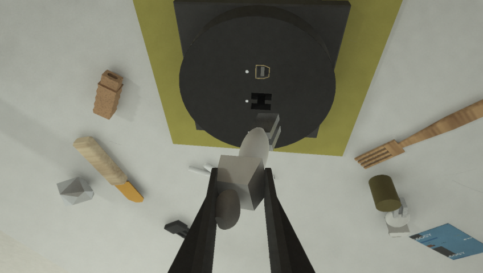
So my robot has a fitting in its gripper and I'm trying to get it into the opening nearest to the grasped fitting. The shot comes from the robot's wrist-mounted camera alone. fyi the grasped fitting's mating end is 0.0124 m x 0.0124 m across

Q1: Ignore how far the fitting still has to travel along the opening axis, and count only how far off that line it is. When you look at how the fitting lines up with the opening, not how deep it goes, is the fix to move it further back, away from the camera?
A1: Yes

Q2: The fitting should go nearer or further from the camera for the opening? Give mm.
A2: Further, 1.5 mm.

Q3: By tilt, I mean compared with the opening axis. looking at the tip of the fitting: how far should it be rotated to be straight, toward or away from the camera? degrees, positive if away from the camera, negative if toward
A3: -5.5°

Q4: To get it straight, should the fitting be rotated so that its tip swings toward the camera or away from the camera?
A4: Toward the camera

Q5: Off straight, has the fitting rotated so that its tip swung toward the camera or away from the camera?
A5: Away from the camera

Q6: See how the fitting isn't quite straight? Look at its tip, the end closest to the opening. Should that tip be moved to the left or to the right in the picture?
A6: Left

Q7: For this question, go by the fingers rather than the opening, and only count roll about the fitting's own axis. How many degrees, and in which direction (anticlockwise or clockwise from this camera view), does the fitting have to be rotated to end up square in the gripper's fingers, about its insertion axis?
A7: 11.6°, clockwise

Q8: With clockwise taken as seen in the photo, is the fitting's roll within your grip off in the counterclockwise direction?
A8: Yes

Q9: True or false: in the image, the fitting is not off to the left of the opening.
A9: True

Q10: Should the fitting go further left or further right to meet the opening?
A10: left

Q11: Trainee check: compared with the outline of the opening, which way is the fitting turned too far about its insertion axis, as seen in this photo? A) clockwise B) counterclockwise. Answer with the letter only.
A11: B
